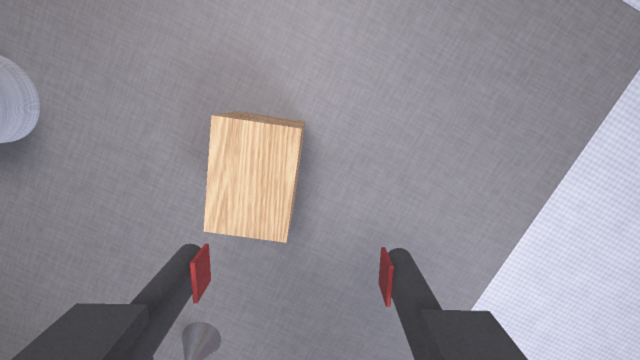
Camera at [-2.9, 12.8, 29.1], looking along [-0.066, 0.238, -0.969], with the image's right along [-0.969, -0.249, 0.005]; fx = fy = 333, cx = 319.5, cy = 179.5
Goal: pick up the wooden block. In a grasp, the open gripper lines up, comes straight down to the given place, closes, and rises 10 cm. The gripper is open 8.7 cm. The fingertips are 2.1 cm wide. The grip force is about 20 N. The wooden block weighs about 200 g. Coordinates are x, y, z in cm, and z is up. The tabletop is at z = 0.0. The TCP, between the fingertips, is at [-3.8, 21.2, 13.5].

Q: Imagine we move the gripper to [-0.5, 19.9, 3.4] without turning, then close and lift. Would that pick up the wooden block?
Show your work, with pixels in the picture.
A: Open fingertips: [211, 175] and [321, 177]
Their height above the table: 3.4 cm
Way in: clear.
The fingers overlap it by 3.3 cm from their tips.
Width at the pads: 6.1 cm
Once gripped, the pads press on it about 5° from head-on.
Weight: about 200 g
Center of mass: [259, 171], 0.4 cm horizontally from the middle of where it's gripped
The pads can hold that.
Answer: Yes.

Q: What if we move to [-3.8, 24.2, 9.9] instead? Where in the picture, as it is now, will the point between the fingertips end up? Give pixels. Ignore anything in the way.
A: [288, 276]

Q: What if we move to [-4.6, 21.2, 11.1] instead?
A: [309, 246]

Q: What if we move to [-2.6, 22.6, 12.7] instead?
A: [267, 272]

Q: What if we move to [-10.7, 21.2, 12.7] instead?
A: [417, 283]

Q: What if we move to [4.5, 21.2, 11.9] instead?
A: [147, 214]

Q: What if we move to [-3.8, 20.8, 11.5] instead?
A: [299, 240]

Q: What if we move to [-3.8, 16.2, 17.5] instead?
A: [319, 194]

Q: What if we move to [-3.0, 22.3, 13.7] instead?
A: [274, 280]
